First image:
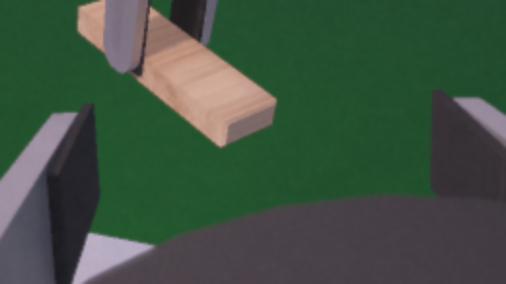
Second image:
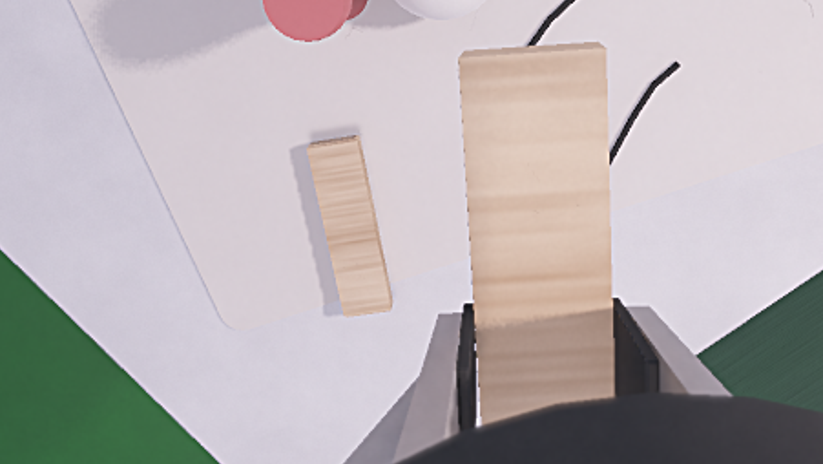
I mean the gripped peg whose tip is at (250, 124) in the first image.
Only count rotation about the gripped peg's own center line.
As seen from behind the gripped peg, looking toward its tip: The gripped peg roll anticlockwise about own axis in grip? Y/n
No
